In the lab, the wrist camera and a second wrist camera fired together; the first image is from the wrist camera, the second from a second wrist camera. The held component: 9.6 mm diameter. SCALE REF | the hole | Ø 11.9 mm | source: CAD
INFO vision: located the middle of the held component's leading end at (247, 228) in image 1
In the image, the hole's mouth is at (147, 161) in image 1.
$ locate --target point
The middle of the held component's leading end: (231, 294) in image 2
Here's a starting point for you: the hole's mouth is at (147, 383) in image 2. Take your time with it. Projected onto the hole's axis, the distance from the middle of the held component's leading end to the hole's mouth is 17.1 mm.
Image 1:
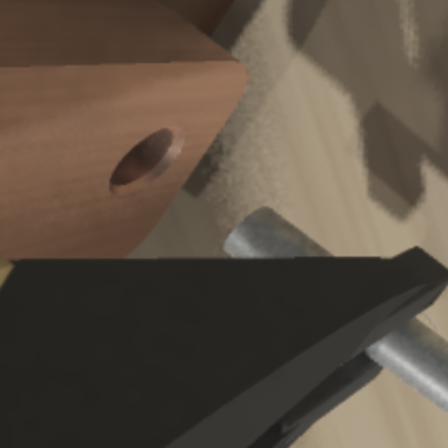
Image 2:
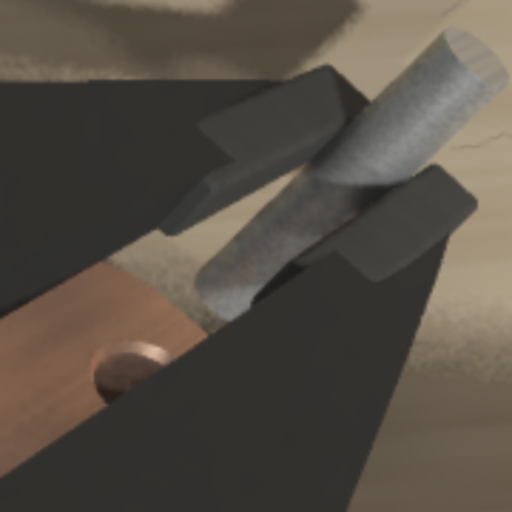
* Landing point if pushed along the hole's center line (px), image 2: (148, 378)
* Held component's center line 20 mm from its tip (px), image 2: (336, 193)
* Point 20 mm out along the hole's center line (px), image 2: (244, 285)

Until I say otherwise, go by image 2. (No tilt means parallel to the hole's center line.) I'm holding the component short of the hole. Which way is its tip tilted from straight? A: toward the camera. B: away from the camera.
A

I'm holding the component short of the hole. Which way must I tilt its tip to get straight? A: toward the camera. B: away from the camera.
B
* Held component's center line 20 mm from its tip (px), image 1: (352, 306)
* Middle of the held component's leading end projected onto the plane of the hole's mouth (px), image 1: (153, 158)
